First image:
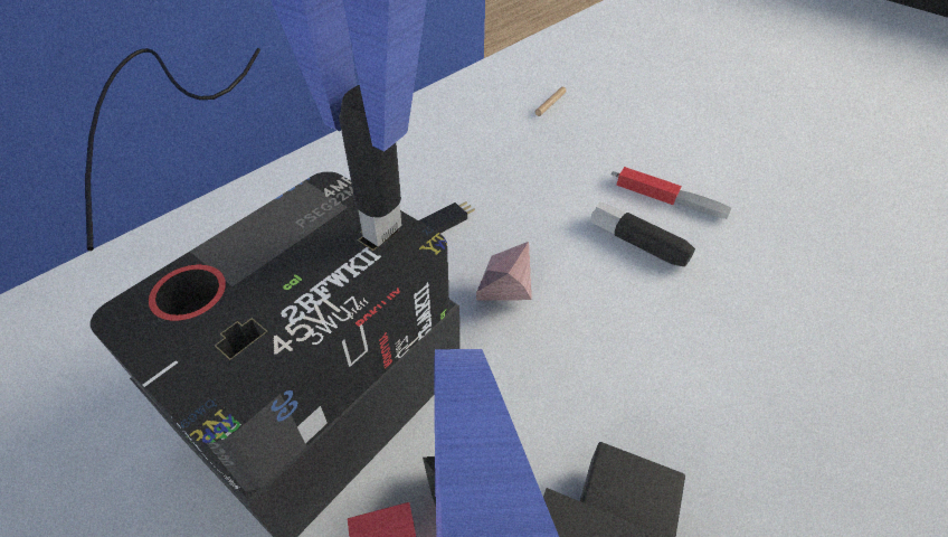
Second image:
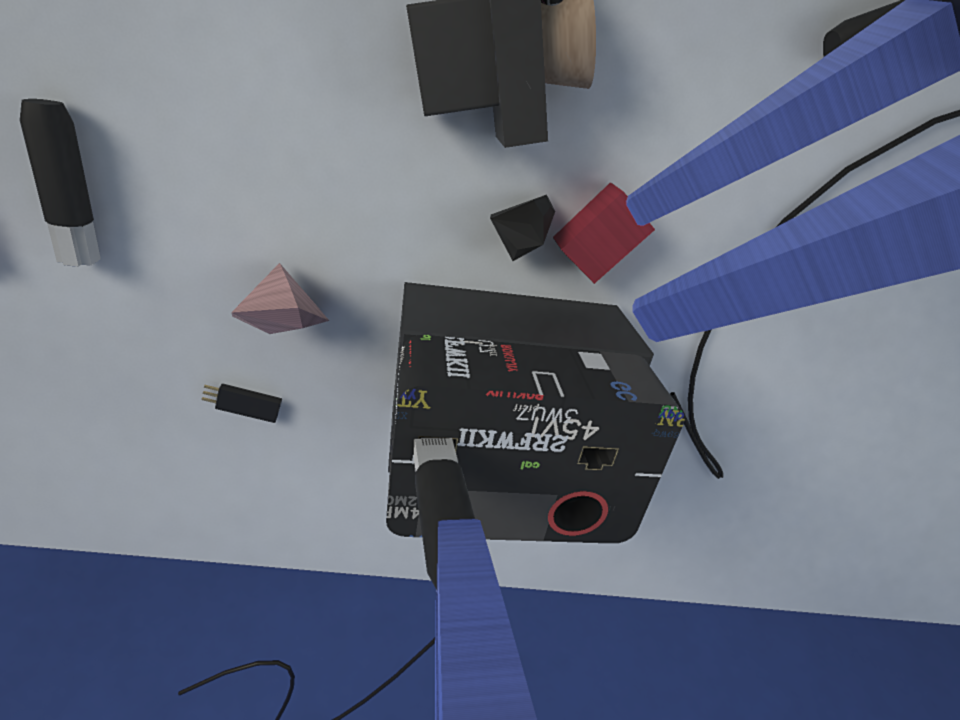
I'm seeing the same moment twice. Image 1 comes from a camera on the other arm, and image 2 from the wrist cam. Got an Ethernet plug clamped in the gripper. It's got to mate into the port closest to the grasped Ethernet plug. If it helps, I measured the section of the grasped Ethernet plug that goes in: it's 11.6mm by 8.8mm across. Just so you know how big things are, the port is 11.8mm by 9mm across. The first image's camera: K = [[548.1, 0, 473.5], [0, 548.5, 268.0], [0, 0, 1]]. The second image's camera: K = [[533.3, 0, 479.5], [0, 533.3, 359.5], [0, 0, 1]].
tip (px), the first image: (382, 231)
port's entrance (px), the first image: (378, 235)
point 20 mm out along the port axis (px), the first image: (371, 188)
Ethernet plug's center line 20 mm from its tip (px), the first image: (377, 190)
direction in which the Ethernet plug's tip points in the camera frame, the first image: [-0.05, 0.57, 0.82]
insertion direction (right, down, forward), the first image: [-0.01, 0.67, 0.74]
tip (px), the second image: (432, 447)
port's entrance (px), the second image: (437, 446)
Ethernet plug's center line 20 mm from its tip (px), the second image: (440, 486)
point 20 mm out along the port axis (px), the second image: (439, 491)
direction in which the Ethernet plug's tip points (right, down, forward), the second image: [-0.19, -0.41, 0.89]
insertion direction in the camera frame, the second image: [-0.10, -0.51, 0.86]
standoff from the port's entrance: 0.9 mm
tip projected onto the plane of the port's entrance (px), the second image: (432, 445)
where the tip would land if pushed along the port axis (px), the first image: (383, 233)
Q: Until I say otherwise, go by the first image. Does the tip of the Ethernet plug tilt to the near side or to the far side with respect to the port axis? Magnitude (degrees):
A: 8° to the far side
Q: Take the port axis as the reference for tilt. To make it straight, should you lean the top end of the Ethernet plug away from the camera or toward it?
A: away
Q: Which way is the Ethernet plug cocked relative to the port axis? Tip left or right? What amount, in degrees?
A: 0°
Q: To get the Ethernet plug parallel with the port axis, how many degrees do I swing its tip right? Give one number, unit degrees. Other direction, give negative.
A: 0
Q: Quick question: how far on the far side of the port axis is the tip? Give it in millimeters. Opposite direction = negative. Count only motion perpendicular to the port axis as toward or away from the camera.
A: 0.6
